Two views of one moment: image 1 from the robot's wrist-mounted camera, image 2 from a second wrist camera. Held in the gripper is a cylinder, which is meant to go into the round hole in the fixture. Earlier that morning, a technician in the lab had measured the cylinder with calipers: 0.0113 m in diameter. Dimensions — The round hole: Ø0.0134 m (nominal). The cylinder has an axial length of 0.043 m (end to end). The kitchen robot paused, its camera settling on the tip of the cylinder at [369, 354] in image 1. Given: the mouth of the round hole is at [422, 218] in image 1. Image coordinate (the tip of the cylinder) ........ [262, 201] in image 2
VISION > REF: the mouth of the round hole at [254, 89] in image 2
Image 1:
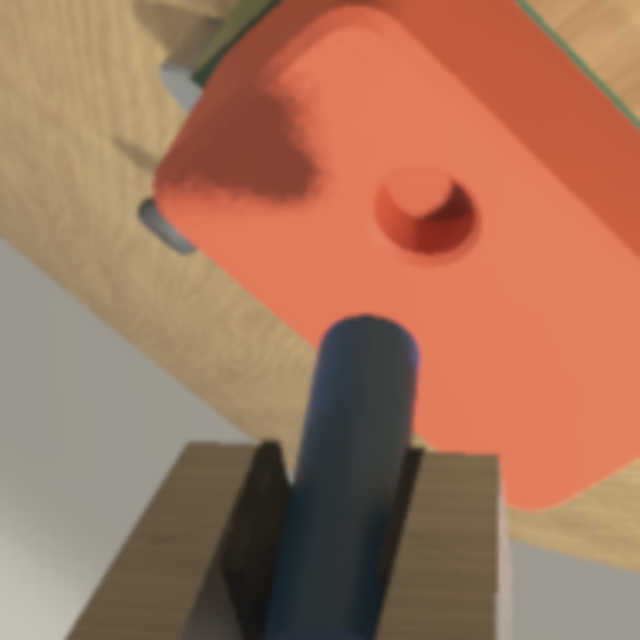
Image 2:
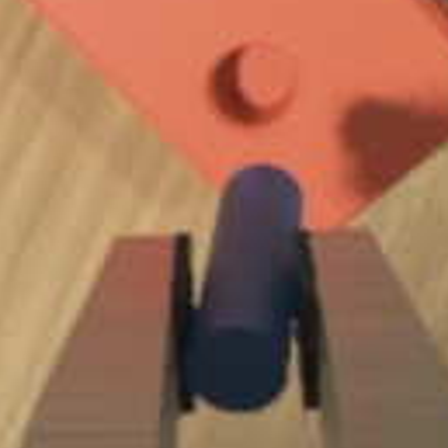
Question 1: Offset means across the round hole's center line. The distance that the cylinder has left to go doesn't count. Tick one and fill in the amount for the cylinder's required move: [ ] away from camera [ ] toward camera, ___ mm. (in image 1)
Away from camera, 3.5 mm
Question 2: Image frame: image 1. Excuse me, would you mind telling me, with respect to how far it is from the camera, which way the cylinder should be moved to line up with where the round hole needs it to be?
Farther from the camera
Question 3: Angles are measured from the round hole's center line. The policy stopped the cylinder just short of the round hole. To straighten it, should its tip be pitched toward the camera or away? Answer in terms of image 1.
Its tip should be pitched toward the camera.
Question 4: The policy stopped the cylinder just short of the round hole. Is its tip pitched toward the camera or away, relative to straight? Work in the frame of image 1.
Its tip is pitched away from the camera.
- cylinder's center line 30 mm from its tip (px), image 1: [339, 559]
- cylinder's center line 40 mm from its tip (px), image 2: [239, 357]
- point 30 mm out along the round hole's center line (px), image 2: [259, 169]
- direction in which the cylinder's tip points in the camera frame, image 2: [0.06, -0.28, 0.96]
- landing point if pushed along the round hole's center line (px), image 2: [256, 112]
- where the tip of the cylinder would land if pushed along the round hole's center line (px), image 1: [418, 193]
